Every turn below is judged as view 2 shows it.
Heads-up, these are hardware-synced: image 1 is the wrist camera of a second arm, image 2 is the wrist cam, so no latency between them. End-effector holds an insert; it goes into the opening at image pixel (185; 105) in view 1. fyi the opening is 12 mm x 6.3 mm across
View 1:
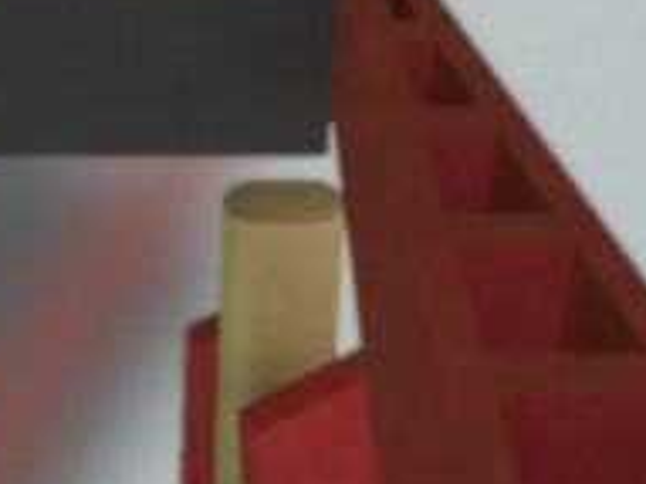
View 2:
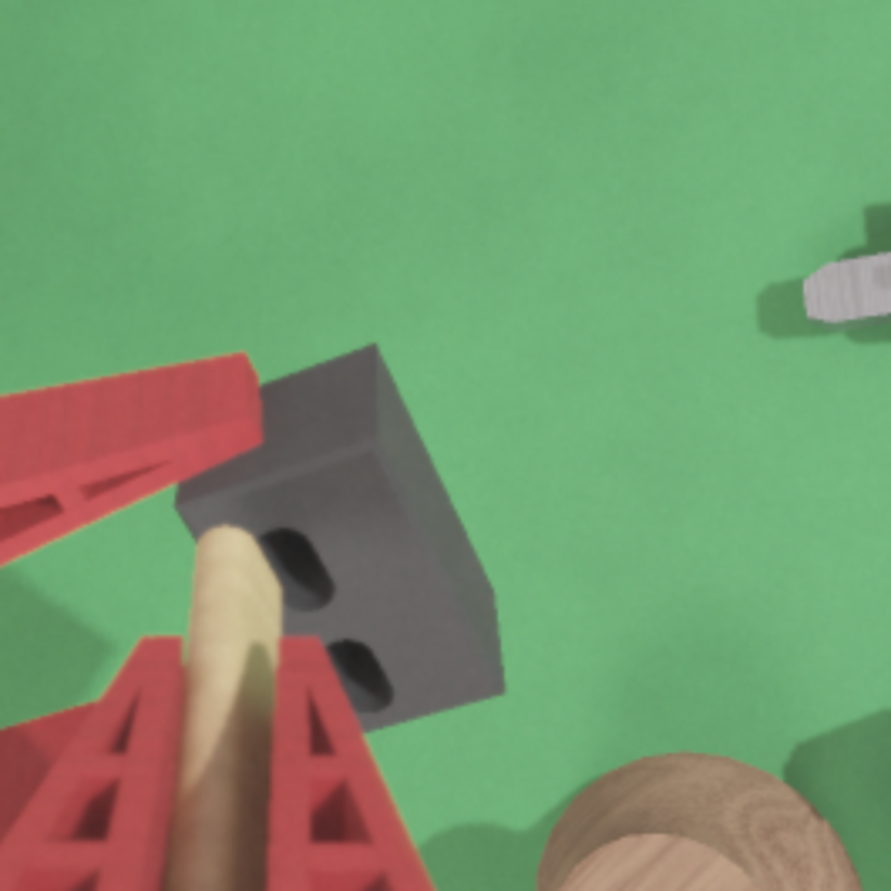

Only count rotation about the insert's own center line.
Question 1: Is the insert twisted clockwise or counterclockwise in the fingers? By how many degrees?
Counterclockwise, 23.4 deg
